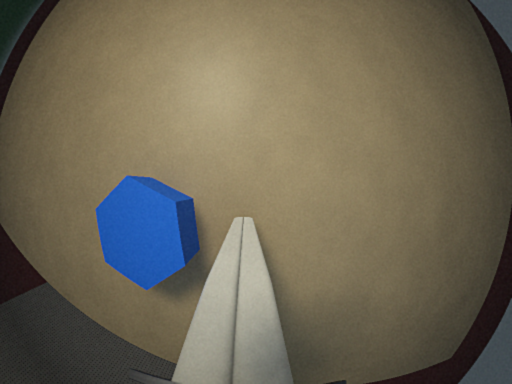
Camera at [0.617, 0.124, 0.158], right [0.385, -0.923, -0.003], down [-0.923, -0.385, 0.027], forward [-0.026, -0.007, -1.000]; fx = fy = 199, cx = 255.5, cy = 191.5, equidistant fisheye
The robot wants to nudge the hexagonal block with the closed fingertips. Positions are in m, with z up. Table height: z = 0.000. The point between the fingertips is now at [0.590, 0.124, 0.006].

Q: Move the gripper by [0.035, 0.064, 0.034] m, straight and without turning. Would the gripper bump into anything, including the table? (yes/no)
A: no
